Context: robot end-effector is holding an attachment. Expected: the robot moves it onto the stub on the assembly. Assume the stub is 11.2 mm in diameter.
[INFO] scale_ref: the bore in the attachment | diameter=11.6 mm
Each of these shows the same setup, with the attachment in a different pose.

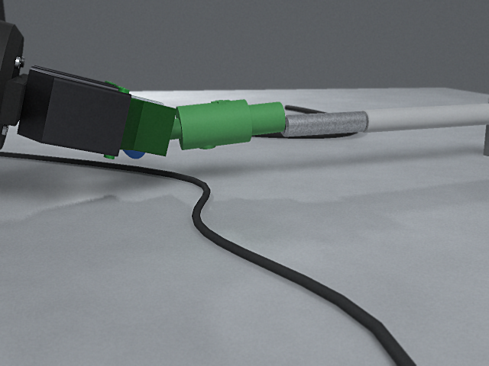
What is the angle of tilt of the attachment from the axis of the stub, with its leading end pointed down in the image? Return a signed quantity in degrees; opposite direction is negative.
-3

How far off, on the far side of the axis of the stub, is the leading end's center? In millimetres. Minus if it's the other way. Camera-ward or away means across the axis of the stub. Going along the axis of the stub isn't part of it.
-1

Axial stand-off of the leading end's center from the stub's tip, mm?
1 mm

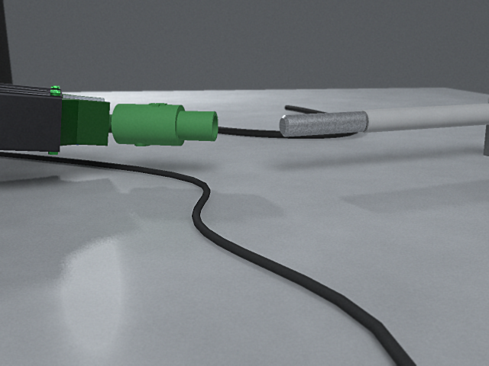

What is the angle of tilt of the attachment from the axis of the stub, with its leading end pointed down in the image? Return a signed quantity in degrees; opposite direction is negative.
5

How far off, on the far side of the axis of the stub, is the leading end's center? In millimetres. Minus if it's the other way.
13

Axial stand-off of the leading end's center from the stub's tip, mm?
32 mm

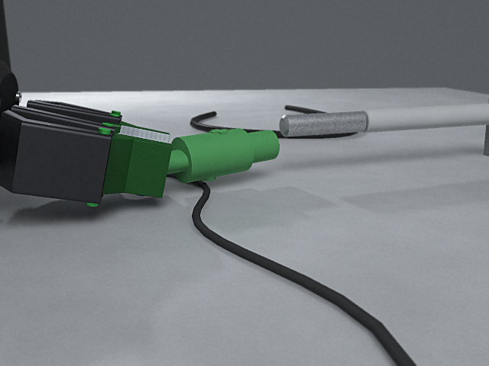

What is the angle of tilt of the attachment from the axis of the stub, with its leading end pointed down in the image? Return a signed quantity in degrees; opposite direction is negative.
-5

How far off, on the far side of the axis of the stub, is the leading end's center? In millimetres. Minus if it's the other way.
2

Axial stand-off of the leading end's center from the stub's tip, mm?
6 mm
